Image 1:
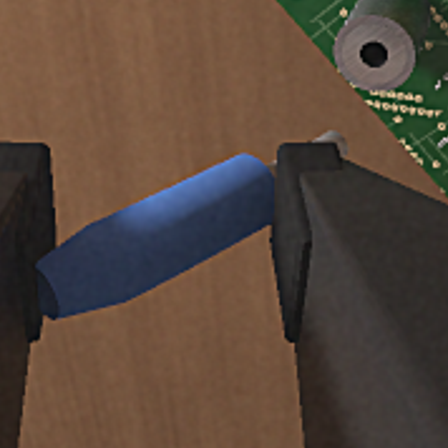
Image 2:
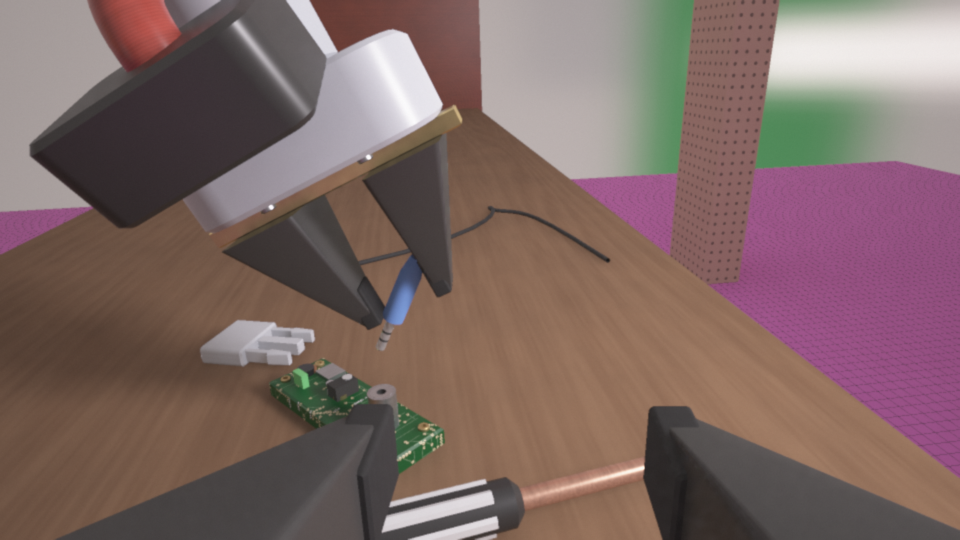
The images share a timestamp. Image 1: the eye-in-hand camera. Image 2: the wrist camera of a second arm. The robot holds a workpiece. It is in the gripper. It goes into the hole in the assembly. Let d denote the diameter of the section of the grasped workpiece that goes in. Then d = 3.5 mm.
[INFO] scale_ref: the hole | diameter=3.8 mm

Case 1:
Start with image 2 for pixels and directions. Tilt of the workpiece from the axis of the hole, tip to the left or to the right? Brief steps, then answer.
Tip at [379, 348]
30 mm back along its center line: [407, 281]
If it were straight, that would be at [371, 275]
The difference has a component of 35.3 px to the right
At about 2.83 px/mm, that's 35.3 / 2.83 = 12.5 mm
Its rear end leans asin(12.5 / 30) = 25° that way, so its tip points to the left
Answer: left

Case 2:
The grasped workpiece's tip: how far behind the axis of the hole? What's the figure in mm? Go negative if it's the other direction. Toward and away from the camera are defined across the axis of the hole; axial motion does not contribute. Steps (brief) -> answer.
Image 2: tip at [379, 348], hole at [381, 391]
Image 1: tip at [339, 143], hole at [374, 54]
Let g be the gap along the axis, d the offset away from image 2's camera, and s the offset to the right in image 2
s ≈ 1.1 mm
In image 2 it looks 15.9 mm out along the axis: 0.84 g + 0.54 d = 15.9
In image 1 it looks 1.1 mm across the axis (right is positive): 0.52 d - 0.86 s = 1.1
Solving: g = 16.4 mm, d = 3.9 mm
Answer: 3.9

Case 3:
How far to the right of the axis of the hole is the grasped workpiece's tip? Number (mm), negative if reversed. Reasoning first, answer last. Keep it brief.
Tip at [379, 348], hole at [381, 391]
Gap along the axis ≈ 16.3 mm
Pushed straight in, it lands at [383, 385]
Its miss has a component of 3.0 px to the right
Scale that way ≈ 2.66 px/mm
Offset = 3.0 / 2.66 = 1.1 mm
Answer: 1.1
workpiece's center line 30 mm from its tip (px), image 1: [131, 251]
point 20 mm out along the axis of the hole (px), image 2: [376, 345]
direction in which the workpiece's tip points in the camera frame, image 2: [-0.40, 0.85, 0.33]
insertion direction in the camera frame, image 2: [0.03, 0.93, 0.37]
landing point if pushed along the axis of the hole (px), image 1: [369, 82]
